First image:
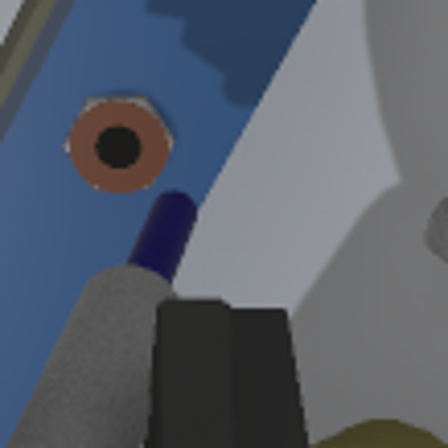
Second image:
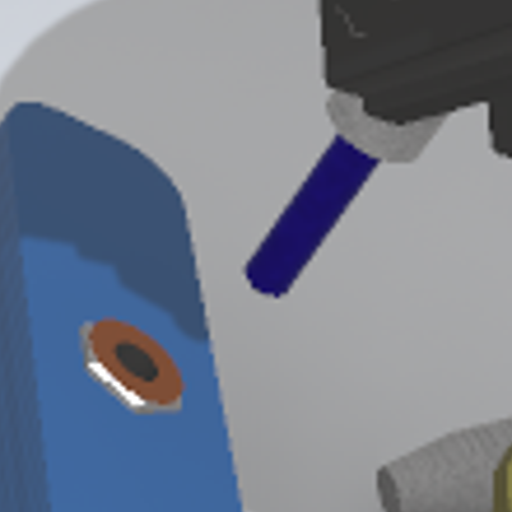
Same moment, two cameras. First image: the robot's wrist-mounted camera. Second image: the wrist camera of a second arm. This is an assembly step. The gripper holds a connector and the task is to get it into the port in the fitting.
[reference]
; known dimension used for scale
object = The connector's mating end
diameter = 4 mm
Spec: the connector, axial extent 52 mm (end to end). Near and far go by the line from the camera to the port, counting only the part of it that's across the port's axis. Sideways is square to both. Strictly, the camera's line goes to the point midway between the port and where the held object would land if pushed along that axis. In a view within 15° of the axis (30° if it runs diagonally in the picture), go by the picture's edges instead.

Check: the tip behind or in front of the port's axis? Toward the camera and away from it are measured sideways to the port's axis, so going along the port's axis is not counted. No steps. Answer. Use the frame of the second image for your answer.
Behind

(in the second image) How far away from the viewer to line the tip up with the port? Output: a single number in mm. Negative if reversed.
-4

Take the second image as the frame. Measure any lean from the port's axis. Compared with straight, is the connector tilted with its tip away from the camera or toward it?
It's tilted with its tip away from the camera.

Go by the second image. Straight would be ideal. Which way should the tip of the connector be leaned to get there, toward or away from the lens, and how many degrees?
Toward the lens, 7°

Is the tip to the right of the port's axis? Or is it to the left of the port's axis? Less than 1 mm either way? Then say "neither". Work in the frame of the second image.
Right
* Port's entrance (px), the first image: (118,147)
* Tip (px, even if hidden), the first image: (176,208)
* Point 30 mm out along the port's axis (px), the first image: (91,316)
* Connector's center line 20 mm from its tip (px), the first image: (125,328)
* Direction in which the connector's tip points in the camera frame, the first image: [0.22, -0.24, 0.95]
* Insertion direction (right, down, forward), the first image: [0.06, -0.25, 0.97]
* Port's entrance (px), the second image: (136,361)
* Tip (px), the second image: (262,283)
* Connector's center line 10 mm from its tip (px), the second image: (323,197)
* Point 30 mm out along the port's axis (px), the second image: (358,102)
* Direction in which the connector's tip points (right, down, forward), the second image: [-0.39, 0.68, 0.63]
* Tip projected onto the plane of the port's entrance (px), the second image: (187,370)
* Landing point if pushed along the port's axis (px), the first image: (180,154)
